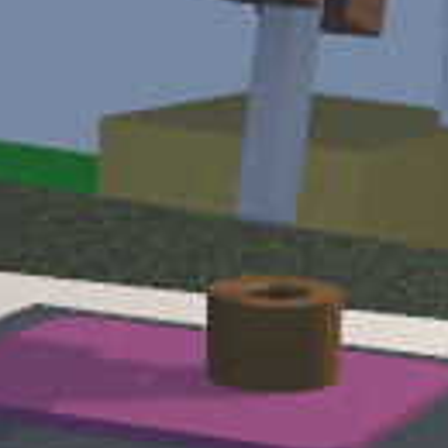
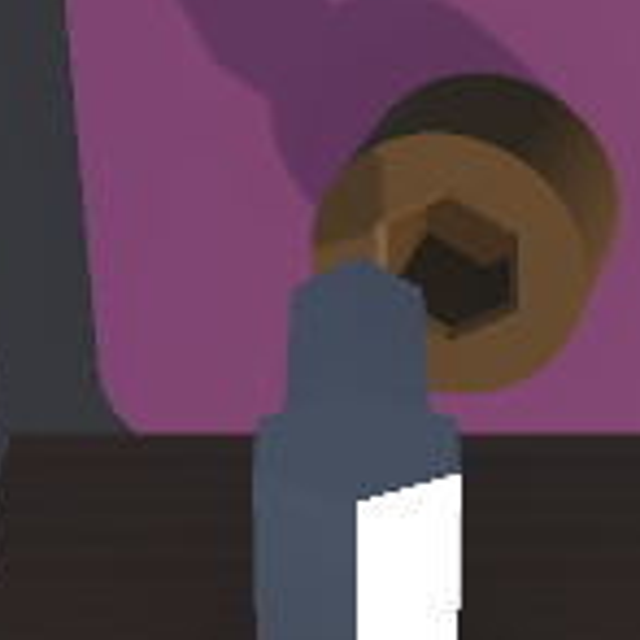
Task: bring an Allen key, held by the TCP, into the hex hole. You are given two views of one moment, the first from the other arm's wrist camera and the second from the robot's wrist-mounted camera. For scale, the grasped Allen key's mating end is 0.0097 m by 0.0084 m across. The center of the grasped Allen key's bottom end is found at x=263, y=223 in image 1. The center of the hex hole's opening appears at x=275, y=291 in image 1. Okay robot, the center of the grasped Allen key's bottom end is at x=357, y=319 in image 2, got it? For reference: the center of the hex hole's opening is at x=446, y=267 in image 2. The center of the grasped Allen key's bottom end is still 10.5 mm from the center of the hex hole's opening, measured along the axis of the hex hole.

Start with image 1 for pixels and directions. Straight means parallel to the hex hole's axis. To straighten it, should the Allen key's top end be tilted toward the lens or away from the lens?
Toward the lens, 14 degrees.
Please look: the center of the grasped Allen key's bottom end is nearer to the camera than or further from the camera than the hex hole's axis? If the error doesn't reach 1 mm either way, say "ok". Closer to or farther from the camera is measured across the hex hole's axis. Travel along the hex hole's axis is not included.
nearer
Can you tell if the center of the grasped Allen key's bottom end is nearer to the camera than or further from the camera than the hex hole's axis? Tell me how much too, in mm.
nearer, 3 mm
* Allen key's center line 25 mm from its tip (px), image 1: x=286, y=47
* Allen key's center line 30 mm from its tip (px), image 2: x=357, y=560
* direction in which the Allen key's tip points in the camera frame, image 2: [0.00, -0.41, 0.91]
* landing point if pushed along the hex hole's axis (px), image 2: x=398, y=256
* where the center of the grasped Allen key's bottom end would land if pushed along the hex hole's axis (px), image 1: x=261, y=295
